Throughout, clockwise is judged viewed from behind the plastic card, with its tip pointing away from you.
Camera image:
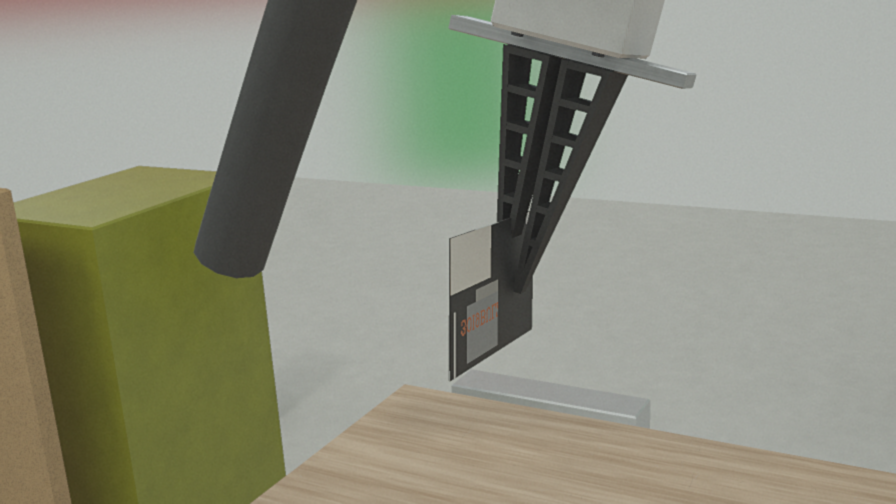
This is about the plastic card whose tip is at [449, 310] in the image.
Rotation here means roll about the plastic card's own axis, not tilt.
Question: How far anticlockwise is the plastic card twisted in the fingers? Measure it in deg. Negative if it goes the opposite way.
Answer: -14
